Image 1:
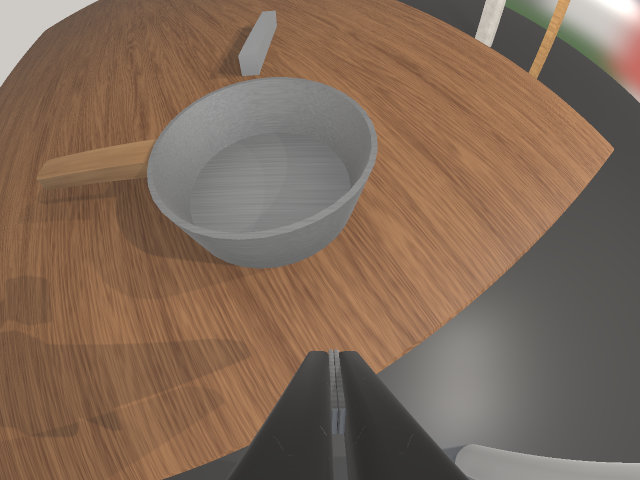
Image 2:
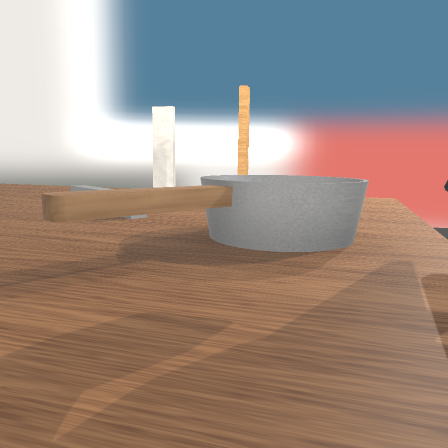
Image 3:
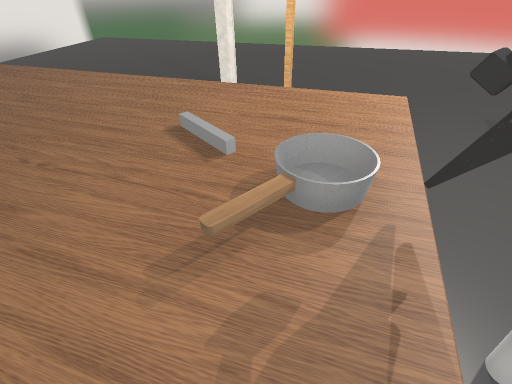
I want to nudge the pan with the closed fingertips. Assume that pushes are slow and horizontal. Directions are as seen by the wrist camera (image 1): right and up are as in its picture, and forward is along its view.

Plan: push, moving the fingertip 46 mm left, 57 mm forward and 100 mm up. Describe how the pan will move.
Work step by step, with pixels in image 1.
The push goes from (332, 359) to (249, 147).
In image 1, it goes mostly up.
The center of mass is at (250, 172). Projected to the push's height, it's at (243, 142).
The push's line passes through the center of mass.
Pushing up, through the center of mass, slides it with almost no turn.
Answer: It slides along with almost no turn.

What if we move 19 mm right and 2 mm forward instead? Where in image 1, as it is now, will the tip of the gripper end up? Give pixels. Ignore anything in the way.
(379, 356)

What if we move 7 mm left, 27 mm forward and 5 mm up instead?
(315, 327)
